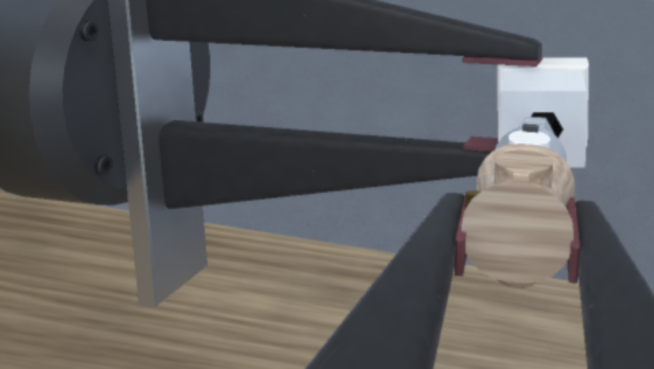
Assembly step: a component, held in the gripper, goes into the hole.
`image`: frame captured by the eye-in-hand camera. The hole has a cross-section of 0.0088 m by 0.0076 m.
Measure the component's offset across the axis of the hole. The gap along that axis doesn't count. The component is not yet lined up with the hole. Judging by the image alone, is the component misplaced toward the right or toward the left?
Toward the left
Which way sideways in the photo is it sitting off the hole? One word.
left
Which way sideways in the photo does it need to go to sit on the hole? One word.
right
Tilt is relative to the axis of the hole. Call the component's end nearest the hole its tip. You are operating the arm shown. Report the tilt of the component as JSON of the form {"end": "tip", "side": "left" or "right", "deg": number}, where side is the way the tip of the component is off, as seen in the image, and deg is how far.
{"end": "tip", "side": "right", "deg": 3}
